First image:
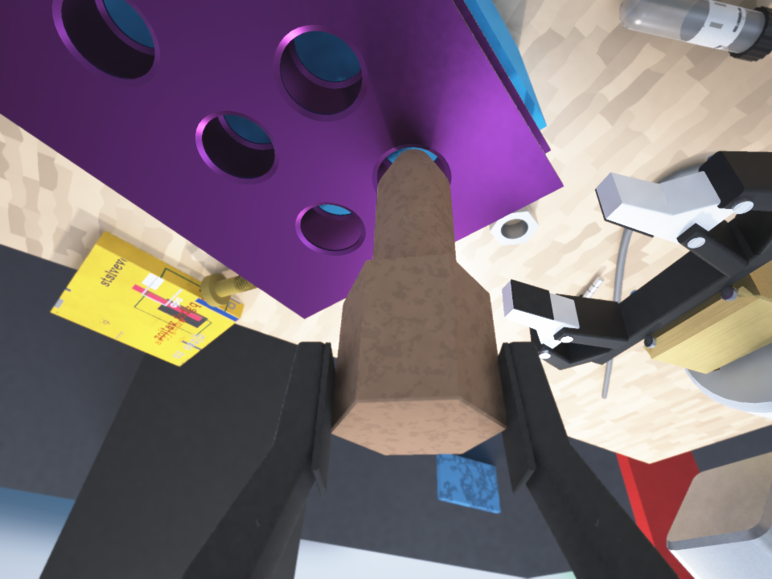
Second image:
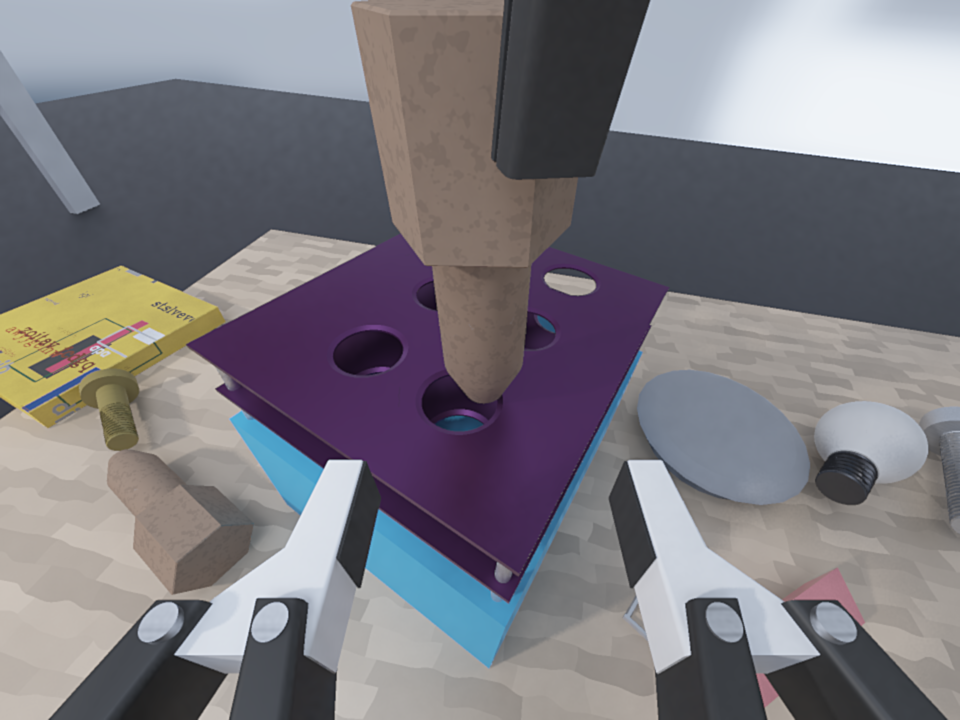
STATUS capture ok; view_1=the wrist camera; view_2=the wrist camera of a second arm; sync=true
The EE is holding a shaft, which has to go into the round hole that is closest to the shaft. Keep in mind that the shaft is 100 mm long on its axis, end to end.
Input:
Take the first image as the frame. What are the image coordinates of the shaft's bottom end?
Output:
(413, 164)

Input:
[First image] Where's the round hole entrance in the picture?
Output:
(411, 179)

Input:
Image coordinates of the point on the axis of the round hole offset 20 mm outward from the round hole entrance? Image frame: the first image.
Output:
(410, 212)

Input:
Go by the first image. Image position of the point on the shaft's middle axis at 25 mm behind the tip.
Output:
(413, 211)

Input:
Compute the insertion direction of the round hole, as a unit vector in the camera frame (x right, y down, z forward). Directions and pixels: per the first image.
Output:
[0.05, -0.75, 0.65]

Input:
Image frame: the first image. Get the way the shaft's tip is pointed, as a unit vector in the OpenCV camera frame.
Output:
[0.03, -0.80, 0.60]

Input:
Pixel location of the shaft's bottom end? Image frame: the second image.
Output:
(484, 388)

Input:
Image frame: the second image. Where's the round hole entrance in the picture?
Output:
(459, 398)

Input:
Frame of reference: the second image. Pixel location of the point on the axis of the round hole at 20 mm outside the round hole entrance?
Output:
(460, 357)

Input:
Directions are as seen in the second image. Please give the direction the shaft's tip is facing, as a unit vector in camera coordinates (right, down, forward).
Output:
[0.00, 0.69, 0.72]

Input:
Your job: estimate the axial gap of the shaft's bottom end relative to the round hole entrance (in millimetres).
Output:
3.2

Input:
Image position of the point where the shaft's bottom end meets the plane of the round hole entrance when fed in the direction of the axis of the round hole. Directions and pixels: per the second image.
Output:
(483, 393)

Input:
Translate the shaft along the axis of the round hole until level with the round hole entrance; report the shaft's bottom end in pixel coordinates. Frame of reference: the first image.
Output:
(413, 159)

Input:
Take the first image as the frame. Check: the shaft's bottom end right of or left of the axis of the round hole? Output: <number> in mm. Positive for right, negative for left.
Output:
+0.6

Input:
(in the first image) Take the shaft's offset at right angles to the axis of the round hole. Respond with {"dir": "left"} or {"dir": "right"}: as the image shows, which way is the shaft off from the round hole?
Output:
{"dir": "right"}

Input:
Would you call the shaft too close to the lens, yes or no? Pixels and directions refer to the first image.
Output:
Yes

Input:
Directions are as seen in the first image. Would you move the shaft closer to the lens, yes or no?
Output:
No

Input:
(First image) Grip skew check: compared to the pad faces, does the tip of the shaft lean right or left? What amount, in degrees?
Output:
2° right

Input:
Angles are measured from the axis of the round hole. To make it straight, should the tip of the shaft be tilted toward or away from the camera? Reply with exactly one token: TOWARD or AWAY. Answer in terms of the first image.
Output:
AWAY

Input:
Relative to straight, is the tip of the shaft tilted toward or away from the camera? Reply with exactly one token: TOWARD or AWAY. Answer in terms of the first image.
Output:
TOWARD

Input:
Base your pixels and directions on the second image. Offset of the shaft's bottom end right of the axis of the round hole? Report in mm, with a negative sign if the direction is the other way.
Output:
+8.6

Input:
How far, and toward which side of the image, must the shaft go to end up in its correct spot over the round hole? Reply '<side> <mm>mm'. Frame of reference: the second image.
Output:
left 8.6mm

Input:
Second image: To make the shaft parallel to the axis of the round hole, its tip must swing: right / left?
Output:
Left
